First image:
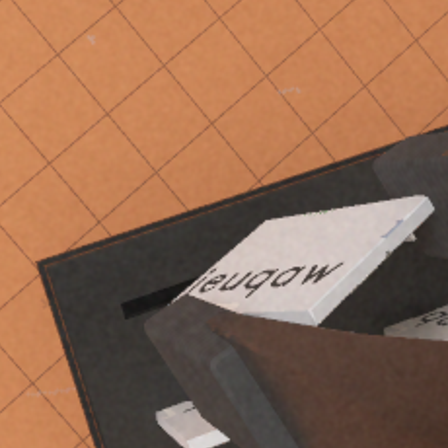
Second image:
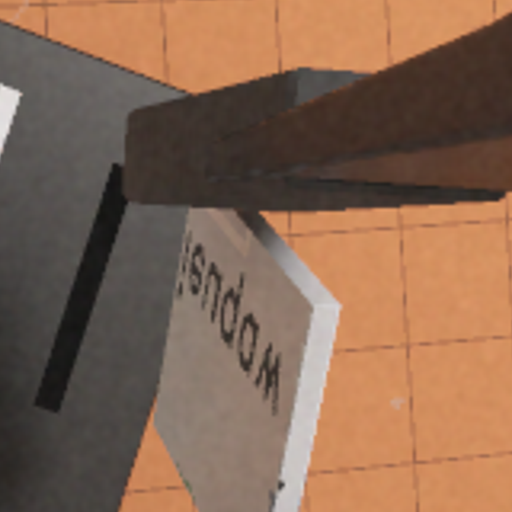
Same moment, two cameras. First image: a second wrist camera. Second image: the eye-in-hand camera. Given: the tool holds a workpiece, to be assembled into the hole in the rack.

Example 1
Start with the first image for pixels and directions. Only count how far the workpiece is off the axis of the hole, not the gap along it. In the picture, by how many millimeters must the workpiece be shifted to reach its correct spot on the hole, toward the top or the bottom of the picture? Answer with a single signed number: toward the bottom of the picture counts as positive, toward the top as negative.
+3.1 mm
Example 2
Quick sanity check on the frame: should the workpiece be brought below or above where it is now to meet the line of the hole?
Below
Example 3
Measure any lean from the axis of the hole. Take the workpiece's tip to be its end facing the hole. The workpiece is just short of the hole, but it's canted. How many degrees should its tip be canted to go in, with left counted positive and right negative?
-19.7°
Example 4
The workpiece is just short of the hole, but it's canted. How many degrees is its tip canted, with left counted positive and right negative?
+19.7°
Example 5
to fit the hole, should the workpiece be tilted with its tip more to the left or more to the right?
right
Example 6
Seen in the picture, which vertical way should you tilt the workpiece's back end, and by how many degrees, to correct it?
Down, 6.5°
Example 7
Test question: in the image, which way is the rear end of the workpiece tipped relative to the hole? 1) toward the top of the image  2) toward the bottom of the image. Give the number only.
1
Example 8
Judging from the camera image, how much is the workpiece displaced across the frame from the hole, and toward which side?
1.7 mm toward the left
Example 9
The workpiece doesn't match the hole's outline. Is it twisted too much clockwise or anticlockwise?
anticlockwise
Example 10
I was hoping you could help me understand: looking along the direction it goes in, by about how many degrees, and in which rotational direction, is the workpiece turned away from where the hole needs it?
15.9° counterclockwise
